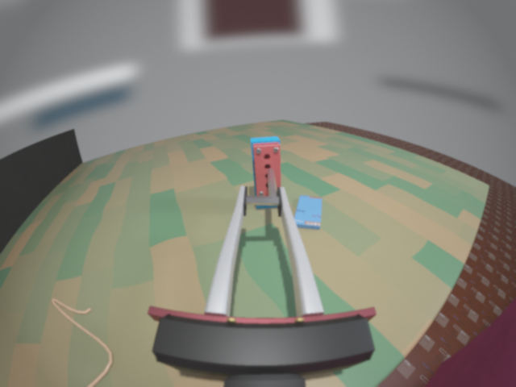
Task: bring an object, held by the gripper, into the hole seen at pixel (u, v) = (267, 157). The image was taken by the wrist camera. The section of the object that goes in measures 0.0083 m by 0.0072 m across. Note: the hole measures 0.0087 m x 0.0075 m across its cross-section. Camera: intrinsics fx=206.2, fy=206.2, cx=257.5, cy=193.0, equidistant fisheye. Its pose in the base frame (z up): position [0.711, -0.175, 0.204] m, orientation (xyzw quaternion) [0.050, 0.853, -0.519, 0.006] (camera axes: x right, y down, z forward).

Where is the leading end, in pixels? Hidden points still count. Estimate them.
[270, 170]
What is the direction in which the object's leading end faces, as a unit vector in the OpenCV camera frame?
[0.01, -0.48, 0.88]
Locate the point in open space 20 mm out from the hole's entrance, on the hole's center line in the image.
[269, 162]
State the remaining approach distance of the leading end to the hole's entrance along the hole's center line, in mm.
Unclear from this far: roughly 0 to 14 mm. A closer look would settle it.
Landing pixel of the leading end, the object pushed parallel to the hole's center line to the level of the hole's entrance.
[270, 170]
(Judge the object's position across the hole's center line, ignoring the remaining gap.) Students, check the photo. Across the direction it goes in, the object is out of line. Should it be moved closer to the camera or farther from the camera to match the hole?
Closer
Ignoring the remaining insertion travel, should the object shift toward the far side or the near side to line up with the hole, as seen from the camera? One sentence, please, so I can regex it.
It should shift toward the near side.
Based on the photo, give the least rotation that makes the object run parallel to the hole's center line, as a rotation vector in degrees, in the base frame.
[1, 0, 5]
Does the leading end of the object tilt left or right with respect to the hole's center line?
right
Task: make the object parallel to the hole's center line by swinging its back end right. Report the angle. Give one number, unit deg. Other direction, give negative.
5
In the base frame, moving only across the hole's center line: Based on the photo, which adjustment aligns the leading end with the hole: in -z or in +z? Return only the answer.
+z
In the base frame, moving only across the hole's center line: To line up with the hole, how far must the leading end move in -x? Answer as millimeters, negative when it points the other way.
-3.4
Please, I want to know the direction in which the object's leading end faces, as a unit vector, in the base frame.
[-0.09, -1.00, 0.02]
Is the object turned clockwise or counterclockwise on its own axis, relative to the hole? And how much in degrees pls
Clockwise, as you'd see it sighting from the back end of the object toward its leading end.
Hard to tell from this view: somewhere between 14 degrees clockwise and 22 degrees counterclockwise. I'd look again from closer, or from another side.
